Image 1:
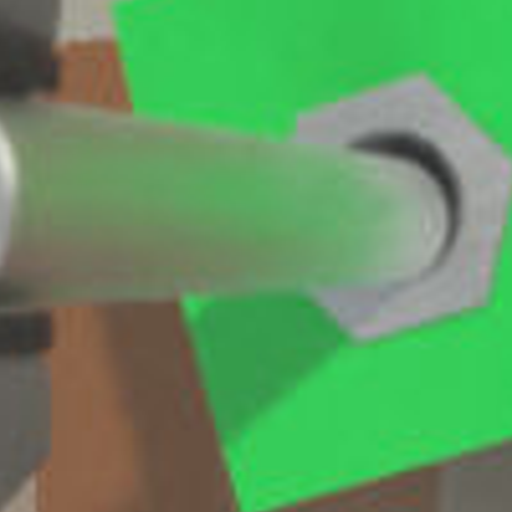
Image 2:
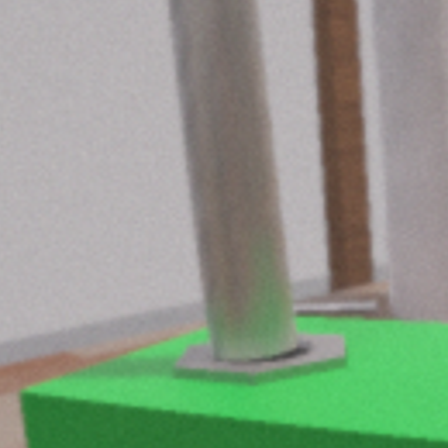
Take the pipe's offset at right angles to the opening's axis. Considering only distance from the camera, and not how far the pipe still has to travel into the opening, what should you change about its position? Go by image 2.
Move it farther from the camera

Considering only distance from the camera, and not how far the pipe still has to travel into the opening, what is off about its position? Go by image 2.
It is too close to the camera

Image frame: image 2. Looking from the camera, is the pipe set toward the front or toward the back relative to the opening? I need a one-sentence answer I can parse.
It is set toward the front.

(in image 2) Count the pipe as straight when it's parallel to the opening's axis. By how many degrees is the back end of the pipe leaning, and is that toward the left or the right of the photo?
3°, toward the left.

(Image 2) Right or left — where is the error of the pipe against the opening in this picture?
Left

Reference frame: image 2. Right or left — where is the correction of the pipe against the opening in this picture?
Right
